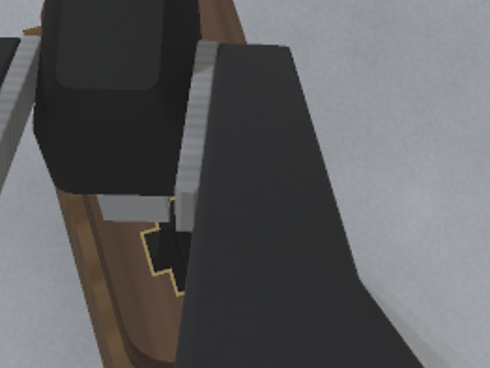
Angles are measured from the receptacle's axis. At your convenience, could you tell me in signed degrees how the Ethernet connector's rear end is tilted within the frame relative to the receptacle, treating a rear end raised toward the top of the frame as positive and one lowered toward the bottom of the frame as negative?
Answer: +4°
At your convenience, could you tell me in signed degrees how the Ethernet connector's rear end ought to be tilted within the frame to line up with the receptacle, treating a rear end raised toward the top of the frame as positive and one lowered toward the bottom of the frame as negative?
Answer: -4°
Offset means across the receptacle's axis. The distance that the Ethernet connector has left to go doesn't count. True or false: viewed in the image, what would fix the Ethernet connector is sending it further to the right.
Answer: True
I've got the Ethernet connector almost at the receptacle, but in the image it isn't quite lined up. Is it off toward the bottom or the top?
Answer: bottom
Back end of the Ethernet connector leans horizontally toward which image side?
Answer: Left
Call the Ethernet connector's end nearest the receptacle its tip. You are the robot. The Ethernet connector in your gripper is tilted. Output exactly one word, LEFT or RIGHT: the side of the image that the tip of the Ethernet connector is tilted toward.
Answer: RIGHT
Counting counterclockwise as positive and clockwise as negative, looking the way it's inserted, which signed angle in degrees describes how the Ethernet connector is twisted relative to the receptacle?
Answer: -19°
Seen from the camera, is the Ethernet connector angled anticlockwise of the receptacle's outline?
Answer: No
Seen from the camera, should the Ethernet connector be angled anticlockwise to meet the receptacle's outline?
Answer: Yes
